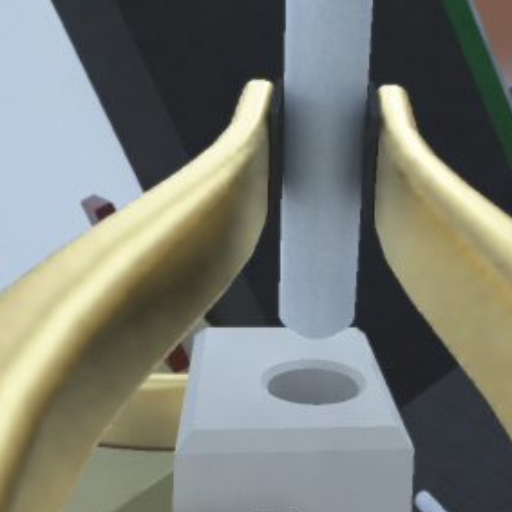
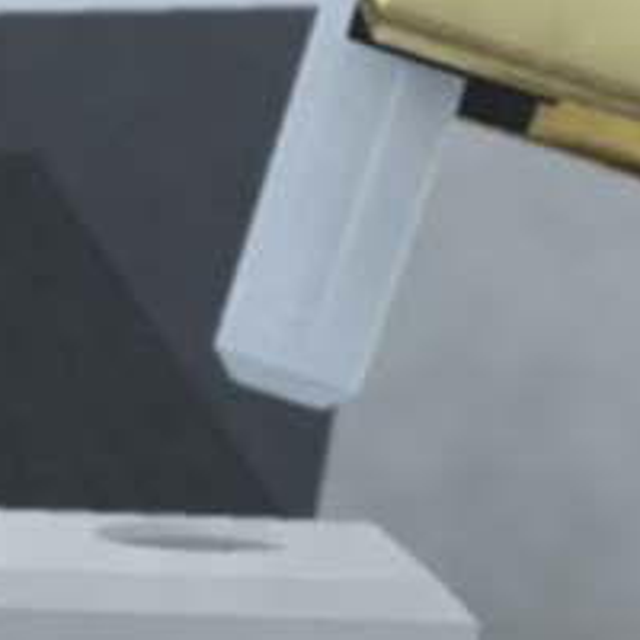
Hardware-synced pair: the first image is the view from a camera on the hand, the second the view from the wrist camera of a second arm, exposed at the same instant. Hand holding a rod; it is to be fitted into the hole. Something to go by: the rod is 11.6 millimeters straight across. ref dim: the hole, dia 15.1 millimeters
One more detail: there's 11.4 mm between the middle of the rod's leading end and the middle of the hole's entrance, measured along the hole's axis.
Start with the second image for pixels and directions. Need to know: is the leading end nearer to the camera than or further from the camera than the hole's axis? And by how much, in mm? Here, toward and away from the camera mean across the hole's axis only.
0.1 mm nearer
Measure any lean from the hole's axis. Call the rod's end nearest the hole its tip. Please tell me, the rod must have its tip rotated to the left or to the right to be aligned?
To the right.
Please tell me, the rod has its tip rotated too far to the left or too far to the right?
Too far to the left.
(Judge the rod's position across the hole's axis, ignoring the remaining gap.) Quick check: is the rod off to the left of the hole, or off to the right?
It's off to the right.
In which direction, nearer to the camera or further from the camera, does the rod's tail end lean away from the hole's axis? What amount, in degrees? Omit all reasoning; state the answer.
1° nearer
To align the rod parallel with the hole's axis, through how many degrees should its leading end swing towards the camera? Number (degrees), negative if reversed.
1
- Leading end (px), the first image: (316, 324)
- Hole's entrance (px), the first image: (313, 380)
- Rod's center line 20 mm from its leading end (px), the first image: (321, 208)
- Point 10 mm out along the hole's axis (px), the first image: (315, 320)
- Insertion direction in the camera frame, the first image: [-0.04, 1.00, 0.05]
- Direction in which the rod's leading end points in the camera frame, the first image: [-0.04, 0.95, 0.32]
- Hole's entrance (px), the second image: (200, 535)
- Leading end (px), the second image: (278, 392)
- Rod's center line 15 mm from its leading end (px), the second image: (343, 195)
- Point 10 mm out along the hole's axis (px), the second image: (205, 408)
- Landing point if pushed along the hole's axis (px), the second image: (270, 538)
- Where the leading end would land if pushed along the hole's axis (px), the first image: (313, 395)
